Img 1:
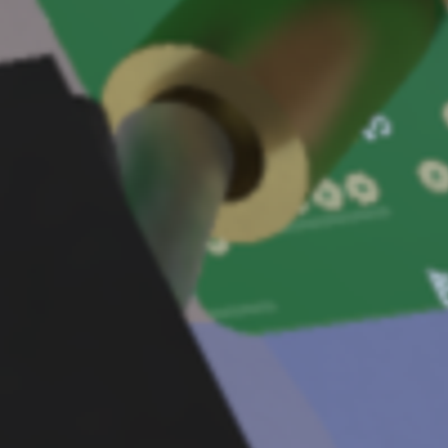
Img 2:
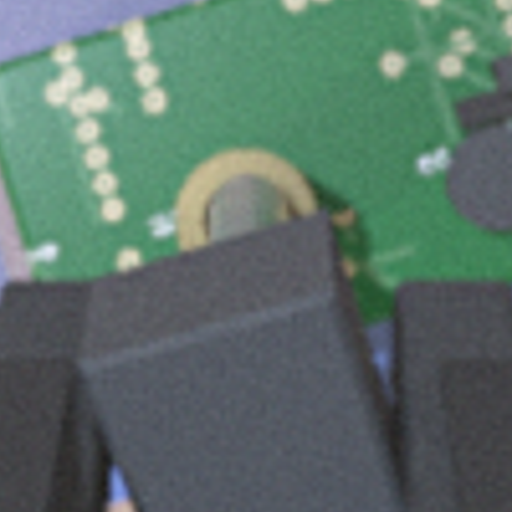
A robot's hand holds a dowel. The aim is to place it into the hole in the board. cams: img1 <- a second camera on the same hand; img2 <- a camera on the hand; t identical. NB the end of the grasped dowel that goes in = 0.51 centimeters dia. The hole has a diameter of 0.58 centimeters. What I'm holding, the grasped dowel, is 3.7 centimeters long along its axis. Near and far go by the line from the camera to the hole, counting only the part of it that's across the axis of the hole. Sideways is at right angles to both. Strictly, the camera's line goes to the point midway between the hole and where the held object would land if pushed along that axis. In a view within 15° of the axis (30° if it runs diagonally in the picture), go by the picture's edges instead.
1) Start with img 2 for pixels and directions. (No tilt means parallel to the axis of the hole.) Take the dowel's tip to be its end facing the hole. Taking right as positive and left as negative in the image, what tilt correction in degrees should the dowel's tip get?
2°

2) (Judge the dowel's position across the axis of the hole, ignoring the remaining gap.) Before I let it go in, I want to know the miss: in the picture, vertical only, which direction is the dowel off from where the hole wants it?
Up

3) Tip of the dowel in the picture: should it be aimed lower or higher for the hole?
lower

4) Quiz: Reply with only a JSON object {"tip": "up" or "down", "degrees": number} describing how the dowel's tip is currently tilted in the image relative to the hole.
{"tip": "up", "degrees": 18}

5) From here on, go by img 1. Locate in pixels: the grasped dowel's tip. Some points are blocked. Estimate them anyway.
(173, 148)

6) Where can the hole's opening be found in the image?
(203, 145)

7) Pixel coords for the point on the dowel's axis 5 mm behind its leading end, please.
(150, 214)

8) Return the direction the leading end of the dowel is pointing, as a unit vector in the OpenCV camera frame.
[0.21, -0.56, 0.80]

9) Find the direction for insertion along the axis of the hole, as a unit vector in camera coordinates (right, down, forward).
[0.49, -0.57, 0.65]

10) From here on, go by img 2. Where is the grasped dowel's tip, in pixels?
(248, 206)

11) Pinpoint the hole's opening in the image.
(245, 220)

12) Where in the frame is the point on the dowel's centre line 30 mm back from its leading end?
(246, 389)

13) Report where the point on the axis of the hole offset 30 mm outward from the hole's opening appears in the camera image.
(225, 232)

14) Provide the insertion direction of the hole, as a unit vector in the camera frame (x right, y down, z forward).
[0.03, -0.04, 1.00]

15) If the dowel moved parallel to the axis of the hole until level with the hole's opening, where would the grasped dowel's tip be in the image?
(249, 206)

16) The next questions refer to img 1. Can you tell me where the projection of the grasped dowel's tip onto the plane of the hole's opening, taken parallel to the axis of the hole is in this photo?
(182, 138)
